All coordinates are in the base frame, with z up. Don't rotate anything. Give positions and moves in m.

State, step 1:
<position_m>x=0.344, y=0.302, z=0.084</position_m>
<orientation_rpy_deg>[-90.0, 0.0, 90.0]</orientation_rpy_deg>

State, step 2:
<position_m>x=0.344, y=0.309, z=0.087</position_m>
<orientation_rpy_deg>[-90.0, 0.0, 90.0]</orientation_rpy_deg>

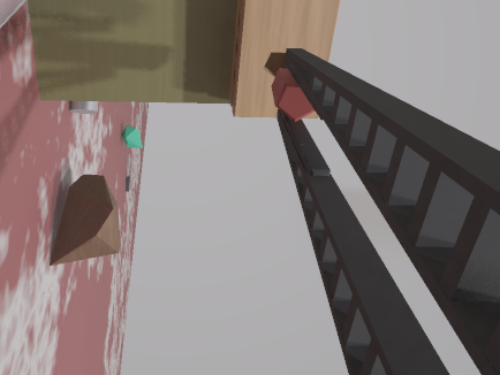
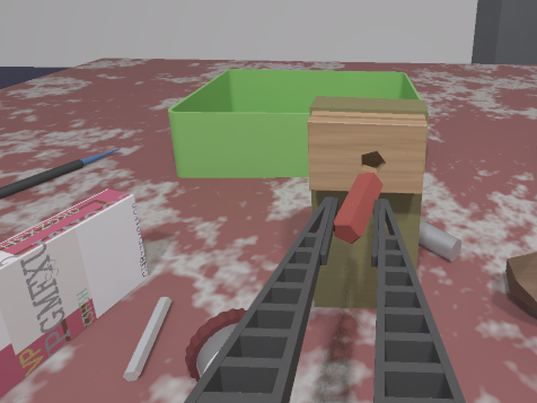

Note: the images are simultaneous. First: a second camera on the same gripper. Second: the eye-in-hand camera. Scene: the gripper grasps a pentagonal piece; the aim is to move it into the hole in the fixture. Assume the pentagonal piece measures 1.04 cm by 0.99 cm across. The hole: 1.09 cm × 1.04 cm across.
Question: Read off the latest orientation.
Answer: [-90.0, 0.0, 90.0]
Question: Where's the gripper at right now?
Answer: x=0.344, y=0.309, z=0.087
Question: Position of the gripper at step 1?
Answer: x=0.344, y=0.302, z=0.084
